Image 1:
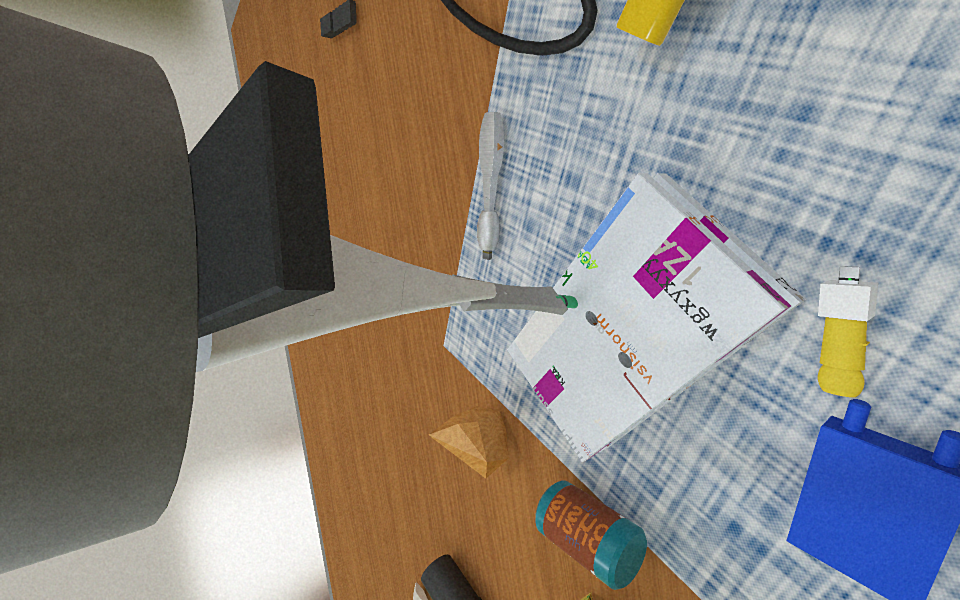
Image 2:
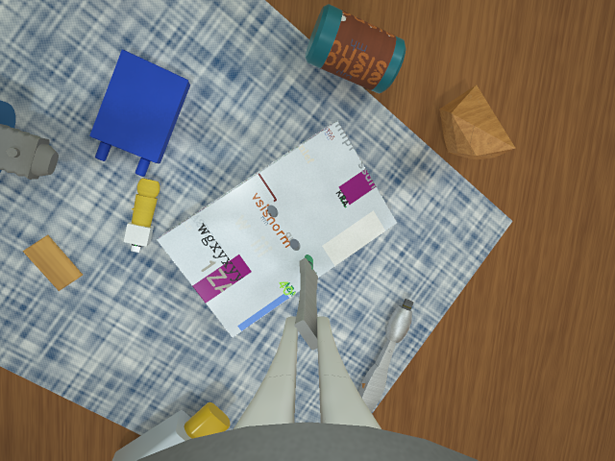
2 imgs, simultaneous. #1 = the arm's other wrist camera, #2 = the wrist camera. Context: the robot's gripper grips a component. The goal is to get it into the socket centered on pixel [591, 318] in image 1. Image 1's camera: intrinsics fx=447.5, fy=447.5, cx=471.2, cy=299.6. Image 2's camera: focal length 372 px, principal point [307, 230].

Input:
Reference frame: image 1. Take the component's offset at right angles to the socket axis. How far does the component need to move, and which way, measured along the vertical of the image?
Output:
9.2 mm toward the bottom

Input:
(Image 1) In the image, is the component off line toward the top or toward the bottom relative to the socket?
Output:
Toward the top

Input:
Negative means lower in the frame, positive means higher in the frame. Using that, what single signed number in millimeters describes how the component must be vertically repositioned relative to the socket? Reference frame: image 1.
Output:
-9.2 mm

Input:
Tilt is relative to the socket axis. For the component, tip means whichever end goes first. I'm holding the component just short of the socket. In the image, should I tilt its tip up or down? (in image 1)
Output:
Up

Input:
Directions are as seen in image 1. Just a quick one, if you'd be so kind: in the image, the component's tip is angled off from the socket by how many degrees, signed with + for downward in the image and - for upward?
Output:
+9°

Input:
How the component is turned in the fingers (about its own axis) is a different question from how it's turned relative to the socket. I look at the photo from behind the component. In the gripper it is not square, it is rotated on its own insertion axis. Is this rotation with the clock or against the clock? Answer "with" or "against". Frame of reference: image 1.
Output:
against

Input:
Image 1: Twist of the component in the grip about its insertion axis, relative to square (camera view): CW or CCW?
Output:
CCW

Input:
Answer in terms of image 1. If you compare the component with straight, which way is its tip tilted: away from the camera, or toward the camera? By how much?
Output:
Away from the camera, 13 degrees

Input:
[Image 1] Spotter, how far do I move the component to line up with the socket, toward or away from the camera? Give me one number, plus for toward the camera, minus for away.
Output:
+7.1 mm

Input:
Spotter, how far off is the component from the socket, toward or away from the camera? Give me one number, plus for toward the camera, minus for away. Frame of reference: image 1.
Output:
-7.1 mm
